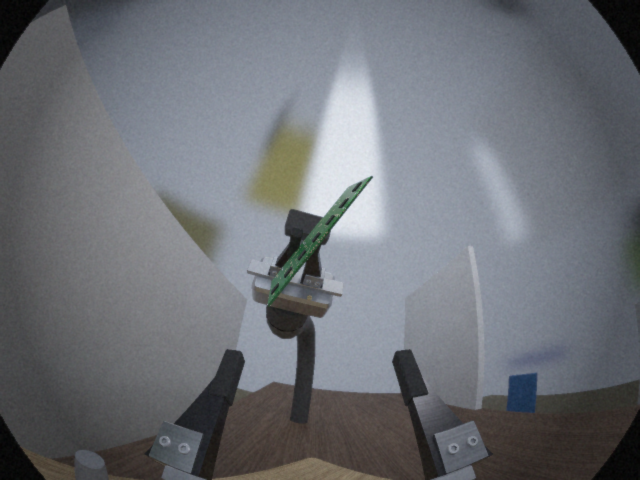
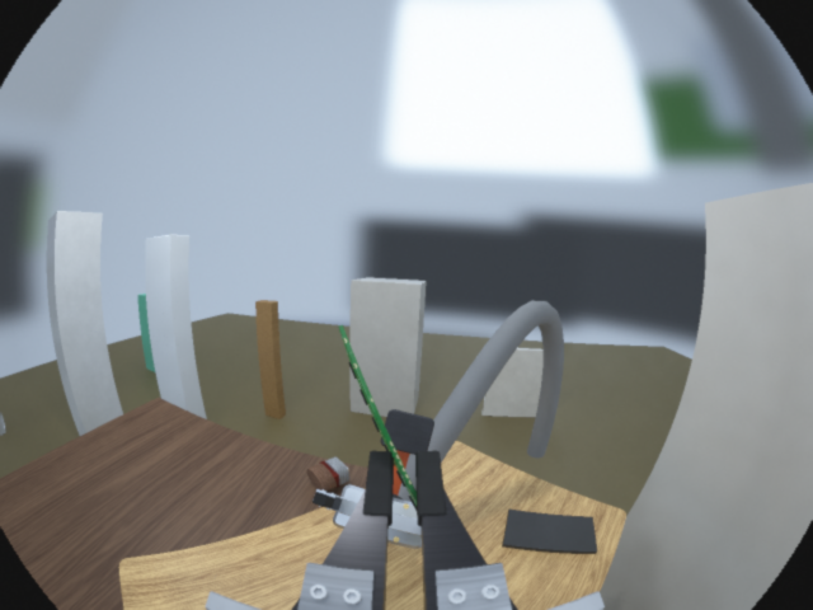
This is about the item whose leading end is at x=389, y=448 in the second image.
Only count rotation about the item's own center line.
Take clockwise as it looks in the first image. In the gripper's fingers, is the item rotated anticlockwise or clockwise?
clockwise
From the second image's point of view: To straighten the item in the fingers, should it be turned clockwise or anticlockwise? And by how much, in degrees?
clockwise, 24°
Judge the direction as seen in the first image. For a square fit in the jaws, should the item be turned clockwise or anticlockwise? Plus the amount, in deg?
anticlockwise, 24°
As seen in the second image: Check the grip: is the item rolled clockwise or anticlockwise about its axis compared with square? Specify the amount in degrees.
anticlockwise, 24°
